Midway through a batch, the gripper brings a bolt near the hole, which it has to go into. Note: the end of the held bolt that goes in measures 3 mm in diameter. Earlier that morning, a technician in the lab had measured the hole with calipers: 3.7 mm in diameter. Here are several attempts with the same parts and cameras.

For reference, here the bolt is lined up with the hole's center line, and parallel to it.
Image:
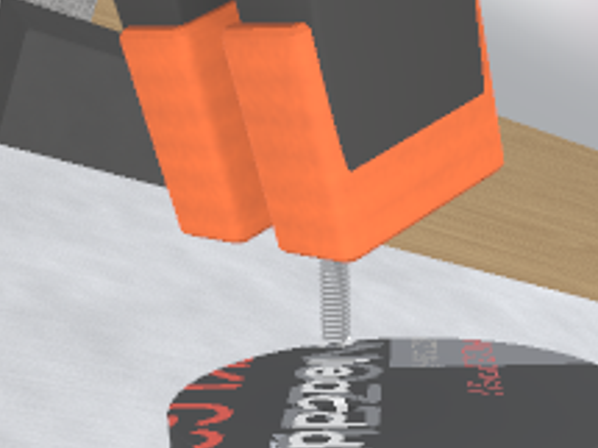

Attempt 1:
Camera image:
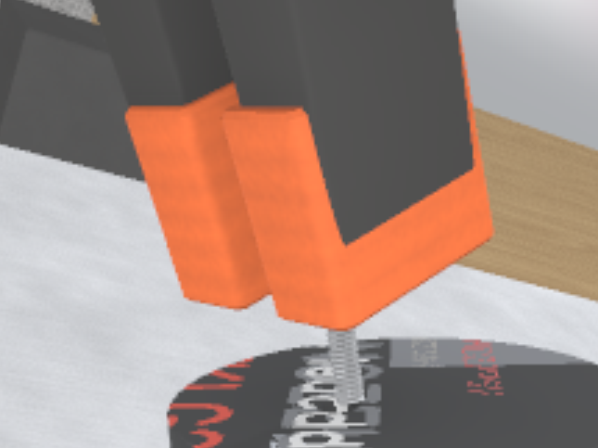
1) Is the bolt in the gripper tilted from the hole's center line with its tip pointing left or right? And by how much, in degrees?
7° right

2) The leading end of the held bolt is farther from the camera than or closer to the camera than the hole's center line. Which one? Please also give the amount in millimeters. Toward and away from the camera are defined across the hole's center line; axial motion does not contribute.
0.6 mm farther

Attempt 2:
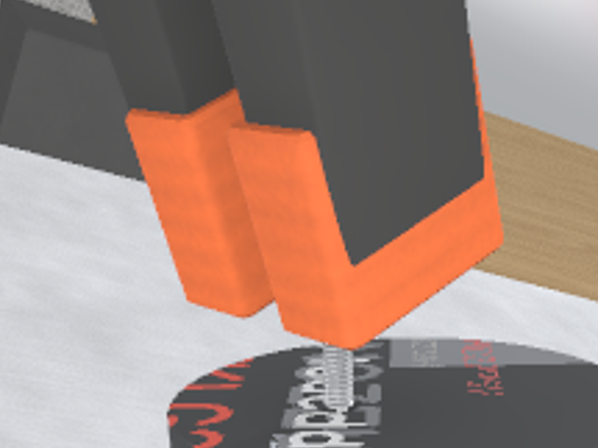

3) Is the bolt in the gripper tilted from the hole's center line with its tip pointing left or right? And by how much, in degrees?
0°

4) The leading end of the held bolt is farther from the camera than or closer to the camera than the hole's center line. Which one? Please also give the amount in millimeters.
0.2 mm closer

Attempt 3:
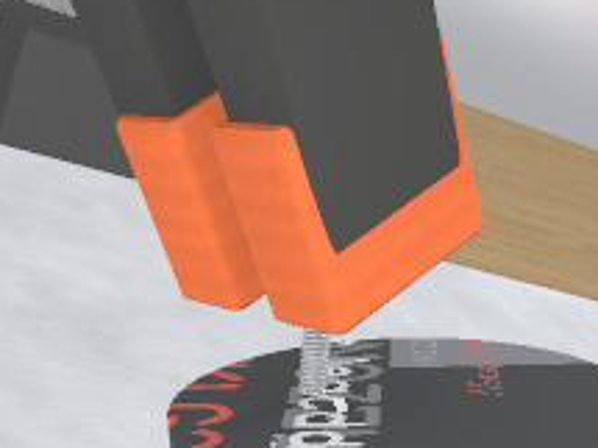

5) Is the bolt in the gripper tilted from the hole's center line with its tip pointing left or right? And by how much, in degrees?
6° left

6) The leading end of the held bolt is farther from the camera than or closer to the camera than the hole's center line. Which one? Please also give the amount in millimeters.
4.2 mm farther
